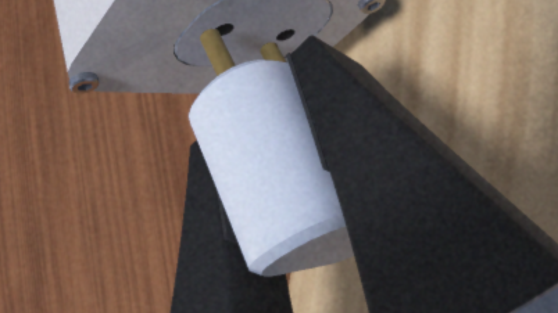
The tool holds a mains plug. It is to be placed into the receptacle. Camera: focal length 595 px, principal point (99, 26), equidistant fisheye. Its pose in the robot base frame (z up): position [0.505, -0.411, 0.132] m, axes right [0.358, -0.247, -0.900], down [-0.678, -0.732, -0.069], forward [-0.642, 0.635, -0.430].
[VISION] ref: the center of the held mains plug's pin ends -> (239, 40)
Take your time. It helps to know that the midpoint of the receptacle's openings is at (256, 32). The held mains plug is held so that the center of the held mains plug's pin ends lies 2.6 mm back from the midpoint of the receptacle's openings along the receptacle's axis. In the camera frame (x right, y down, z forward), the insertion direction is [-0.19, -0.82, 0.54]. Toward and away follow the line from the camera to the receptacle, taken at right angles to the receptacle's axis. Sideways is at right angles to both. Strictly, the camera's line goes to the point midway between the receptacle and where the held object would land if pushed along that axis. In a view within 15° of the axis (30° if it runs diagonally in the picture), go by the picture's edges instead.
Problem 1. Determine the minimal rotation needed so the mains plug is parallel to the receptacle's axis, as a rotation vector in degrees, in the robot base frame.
[0, 0, -8]
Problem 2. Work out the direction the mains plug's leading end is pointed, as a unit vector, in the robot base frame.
[0.00, 1.00, 0.00]
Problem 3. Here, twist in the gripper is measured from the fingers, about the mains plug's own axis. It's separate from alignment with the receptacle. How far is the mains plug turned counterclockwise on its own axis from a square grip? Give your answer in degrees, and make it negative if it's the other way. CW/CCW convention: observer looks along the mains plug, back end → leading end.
3
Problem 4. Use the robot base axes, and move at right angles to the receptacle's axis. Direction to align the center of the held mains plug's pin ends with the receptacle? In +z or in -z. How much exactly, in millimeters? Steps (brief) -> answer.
Move right ≈ 4.1 mm, along [0.71, -0.10, -0.69]
Move away from the camera ≈ 4.2 mm, along [-0.69, 0.10, -0.72]
z: 4.1 × -0.69 + 4.2 × -0.72 = -5.9 mm
So: -z, 5.9 mm
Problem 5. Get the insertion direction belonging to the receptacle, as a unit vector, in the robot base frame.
[0.14, 0.99, 0.00]
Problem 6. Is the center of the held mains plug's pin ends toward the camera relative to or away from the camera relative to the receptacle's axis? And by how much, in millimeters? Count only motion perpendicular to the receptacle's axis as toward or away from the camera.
toward, 4.2 mm
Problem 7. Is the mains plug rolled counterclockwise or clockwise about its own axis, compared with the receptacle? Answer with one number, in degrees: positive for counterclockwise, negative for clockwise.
-8
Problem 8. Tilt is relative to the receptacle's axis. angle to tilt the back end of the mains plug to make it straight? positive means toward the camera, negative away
-6°
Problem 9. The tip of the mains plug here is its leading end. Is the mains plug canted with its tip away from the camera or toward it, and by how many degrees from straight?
Tip away from the camera, 6°
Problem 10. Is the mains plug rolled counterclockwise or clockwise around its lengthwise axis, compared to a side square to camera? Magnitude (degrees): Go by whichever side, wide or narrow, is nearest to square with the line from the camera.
counterclockwise, 33 degrees
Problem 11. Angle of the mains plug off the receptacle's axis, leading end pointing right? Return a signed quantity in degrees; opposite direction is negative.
-6
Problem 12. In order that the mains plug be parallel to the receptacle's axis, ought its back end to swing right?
no
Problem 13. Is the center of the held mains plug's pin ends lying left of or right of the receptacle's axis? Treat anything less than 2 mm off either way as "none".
left
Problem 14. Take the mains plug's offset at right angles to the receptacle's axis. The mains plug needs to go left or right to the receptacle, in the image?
Right
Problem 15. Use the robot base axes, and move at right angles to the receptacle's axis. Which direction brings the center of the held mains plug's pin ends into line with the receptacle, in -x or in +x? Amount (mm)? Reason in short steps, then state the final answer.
Move right ≈ 4.1 mm, along [0.71, -0.10, -0.69]
Move away from the camera ≈ 4.2 mm, along [-0.69, 0.10, -0.72]
x: 4.1 × 0.71 + 4.2 × -0.69 = 0.0 mm
So: 0.0 mm
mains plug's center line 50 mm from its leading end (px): (338, 243)
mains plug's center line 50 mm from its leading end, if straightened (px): (313, 258)
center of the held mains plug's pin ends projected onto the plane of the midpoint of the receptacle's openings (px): (235, 31)
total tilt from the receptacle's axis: 8 degrees
